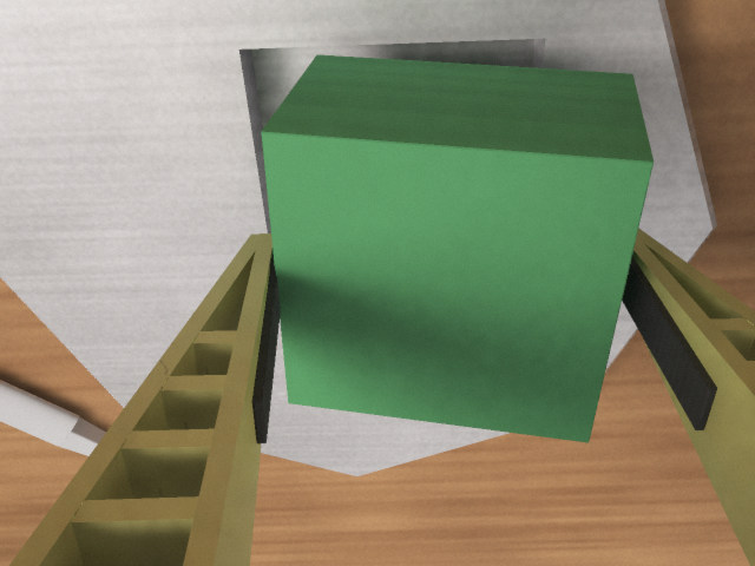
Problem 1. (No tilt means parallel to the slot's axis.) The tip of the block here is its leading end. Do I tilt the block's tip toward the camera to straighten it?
Yes.
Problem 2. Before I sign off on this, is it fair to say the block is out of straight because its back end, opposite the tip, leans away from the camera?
No
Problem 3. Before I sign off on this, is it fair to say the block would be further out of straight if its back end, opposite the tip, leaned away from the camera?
No
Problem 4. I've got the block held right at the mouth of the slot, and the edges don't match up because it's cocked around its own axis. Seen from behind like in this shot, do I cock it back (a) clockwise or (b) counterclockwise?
b
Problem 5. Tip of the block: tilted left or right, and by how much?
Right by 9°
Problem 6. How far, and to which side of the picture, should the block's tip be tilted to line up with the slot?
9° to the left
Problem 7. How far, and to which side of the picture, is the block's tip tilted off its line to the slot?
9° to the right
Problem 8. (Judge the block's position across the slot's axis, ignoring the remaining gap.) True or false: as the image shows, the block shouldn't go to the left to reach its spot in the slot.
False
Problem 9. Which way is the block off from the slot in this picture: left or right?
right
